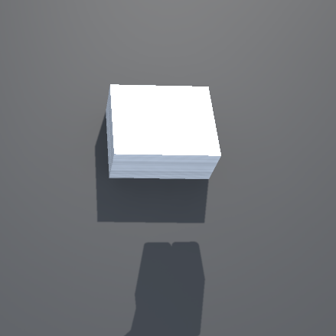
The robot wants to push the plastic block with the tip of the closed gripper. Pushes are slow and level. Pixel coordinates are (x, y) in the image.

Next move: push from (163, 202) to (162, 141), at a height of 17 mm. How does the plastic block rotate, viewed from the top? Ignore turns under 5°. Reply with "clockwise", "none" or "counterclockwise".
none

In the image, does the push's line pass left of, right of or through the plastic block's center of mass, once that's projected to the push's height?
Through it

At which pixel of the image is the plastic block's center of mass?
(159, 131)

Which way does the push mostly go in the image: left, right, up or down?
up
